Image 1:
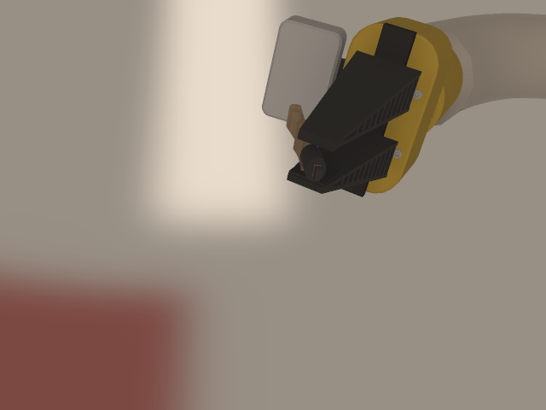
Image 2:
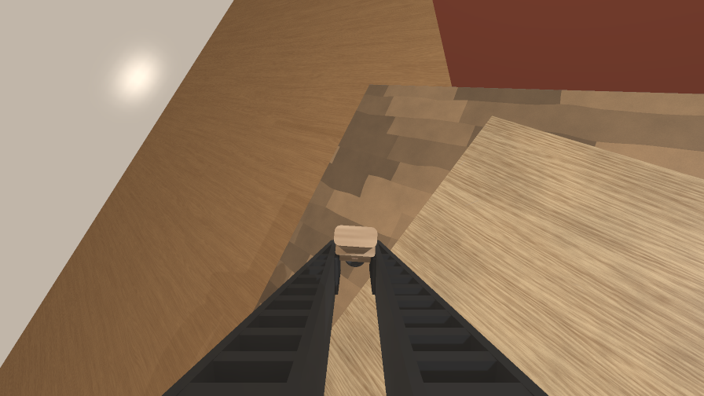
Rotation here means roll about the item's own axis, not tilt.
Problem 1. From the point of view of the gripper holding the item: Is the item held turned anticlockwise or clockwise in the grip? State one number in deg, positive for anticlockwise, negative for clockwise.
-4
